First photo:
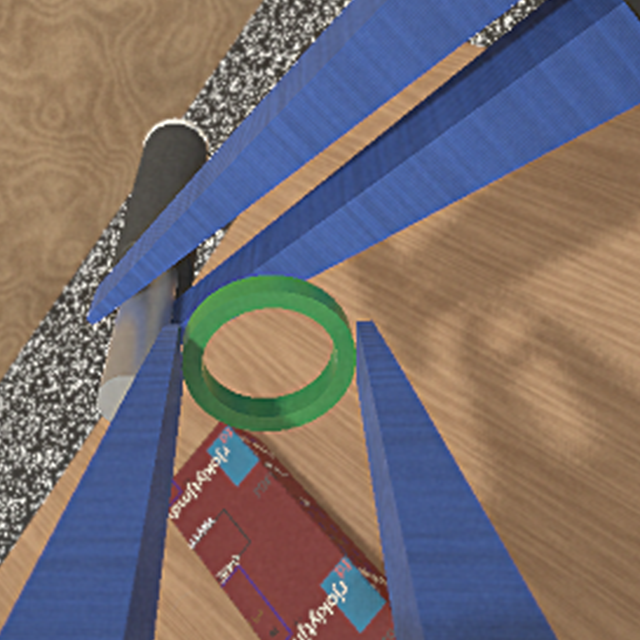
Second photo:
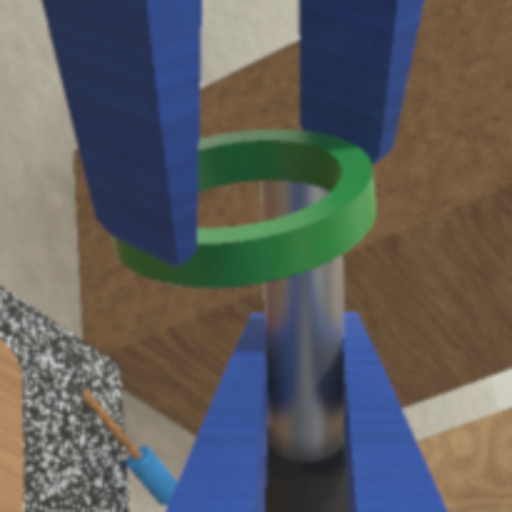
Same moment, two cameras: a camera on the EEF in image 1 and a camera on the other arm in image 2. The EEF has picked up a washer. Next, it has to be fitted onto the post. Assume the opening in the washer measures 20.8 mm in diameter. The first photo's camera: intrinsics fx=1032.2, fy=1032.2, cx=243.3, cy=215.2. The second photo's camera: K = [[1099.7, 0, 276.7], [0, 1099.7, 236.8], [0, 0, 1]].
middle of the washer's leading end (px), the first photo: (267, 345)
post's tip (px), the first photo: (127, 401)
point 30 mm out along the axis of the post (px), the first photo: (103, 528)
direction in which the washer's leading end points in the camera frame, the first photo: [-0.05, -0.49, 0.87]
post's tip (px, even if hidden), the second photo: (300, 155)
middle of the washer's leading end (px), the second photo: (244, 223)
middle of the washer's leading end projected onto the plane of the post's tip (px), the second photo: (245, 253)
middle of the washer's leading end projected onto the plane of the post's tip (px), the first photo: (267, 334)

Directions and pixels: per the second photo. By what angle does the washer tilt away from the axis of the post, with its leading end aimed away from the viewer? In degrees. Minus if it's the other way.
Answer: 0

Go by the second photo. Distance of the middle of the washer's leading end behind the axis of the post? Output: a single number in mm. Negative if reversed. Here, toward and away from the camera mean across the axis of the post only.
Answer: -25.8

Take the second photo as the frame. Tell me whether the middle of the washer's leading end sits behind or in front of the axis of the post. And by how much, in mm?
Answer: 25.8 mm in front

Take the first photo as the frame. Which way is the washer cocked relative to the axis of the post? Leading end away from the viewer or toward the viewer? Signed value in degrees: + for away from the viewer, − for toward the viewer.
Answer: -4

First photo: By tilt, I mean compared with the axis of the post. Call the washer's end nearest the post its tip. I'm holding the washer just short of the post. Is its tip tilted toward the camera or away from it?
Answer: Toward the camera.

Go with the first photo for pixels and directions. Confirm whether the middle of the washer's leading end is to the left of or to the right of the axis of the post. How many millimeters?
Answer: 21.5 mm right
